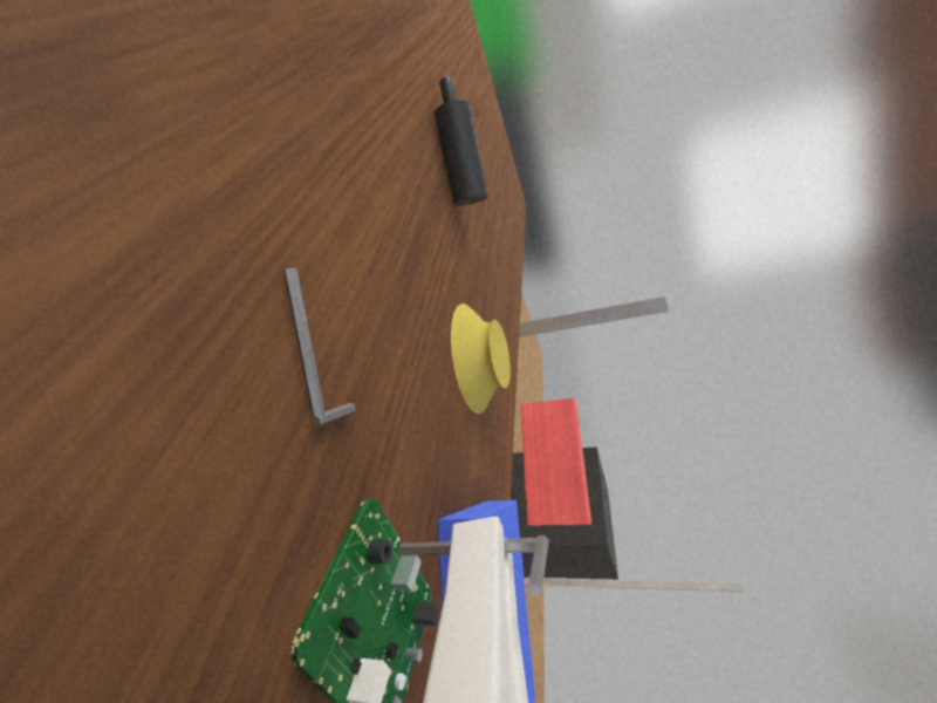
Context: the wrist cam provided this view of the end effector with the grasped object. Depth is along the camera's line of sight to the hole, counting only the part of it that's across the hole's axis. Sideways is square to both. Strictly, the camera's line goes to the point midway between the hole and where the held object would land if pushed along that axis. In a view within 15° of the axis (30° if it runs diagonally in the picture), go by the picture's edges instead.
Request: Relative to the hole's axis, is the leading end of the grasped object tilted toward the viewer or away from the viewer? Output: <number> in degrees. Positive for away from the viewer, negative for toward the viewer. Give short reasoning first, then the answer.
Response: If it were straight, the grasped object would be seen about 60° from end-on
It's seen about 59° from end-on
Its tail end leans 60 - 59 = 1° toward the viewer, so its leading end points away from the viewer
So: 1

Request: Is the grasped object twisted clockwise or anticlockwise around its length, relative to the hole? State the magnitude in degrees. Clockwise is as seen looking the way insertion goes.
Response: Unclear from this view: somewhere between 32° clockwise and 10° anticlockwise. I'd look again from closer, or from another side.

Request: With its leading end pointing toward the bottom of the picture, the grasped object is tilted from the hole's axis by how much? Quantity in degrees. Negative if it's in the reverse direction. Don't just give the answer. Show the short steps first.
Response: Leading end at [401, 549]
30 mm back along its center line: [488, 546]
If it were straight, that would be at [489, 549]
The difference has a component of 3.4 px toward the top of the picture
At about 3.69 px/mm, that's 3.4 / 3.69 = 0.9 mm
Its tail end leans asin(0.9 / 30) = 2° that way, so its leading end points toward the bottom of the picture
So: 2

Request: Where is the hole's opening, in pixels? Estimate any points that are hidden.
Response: [386, 551]

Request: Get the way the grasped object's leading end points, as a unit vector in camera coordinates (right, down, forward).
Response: [-0.93, 0.19, 0.33]

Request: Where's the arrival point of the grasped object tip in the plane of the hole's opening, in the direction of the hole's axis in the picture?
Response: [385, 549]

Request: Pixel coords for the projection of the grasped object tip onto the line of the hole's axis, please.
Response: [402, 552]

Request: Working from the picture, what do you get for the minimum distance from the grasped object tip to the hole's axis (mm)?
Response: 1.2
